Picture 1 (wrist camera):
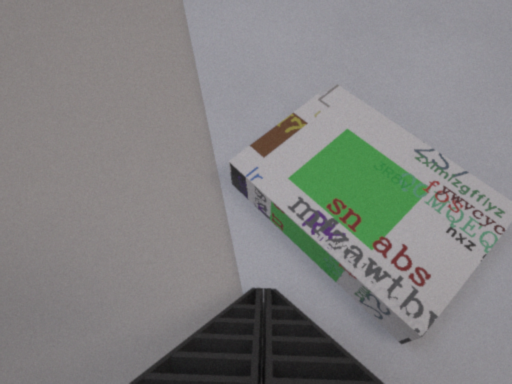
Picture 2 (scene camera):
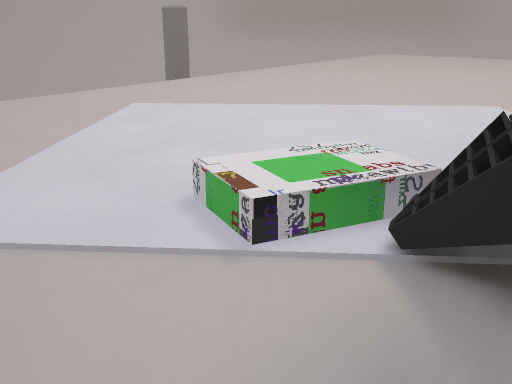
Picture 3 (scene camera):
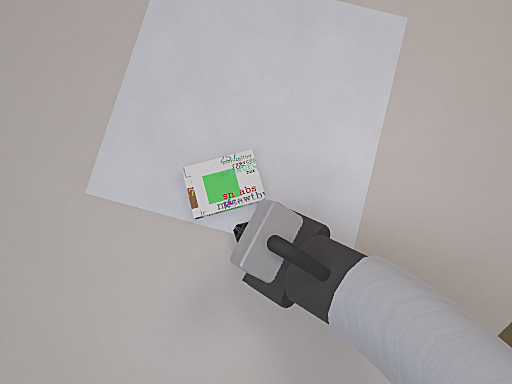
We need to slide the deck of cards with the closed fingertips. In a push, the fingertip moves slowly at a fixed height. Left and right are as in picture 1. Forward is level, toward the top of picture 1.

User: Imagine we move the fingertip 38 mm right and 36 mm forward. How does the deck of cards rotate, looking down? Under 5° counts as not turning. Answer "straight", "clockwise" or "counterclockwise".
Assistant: straight

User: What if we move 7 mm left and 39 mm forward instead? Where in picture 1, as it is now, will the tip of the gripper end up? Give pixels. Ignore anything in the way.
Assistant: [244, 196]

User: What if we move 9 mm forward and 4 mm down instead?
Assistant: [263, 273]

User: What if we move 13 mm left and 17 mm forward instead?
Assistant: [225, 250]
